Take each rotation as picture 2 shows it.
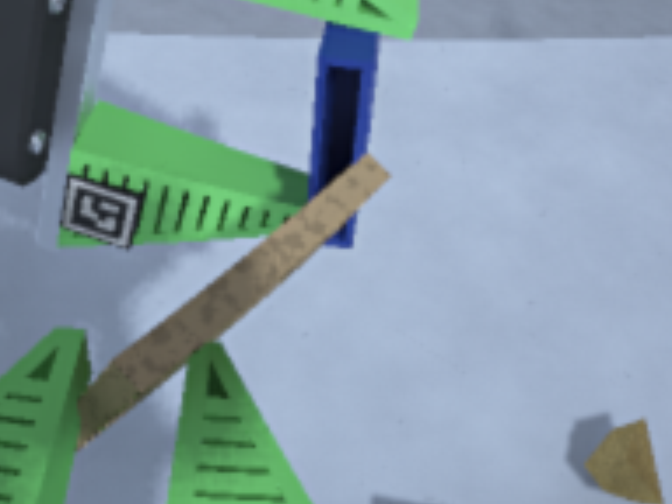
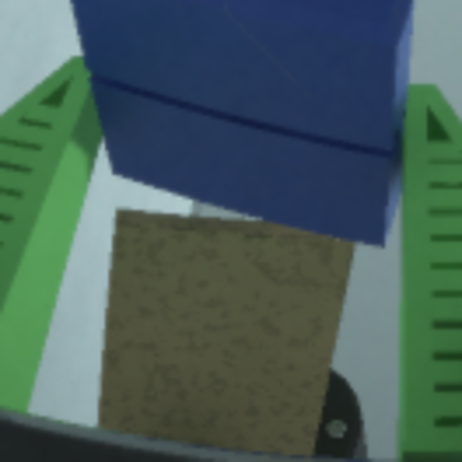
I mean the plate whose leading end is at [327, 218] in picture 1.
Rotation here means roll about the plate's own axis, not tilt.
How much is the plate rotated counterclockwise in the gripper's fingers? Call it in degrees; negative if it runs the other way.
27.0

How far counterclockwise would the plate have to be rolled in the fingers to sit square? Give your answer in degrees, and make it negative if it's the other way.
-27.0
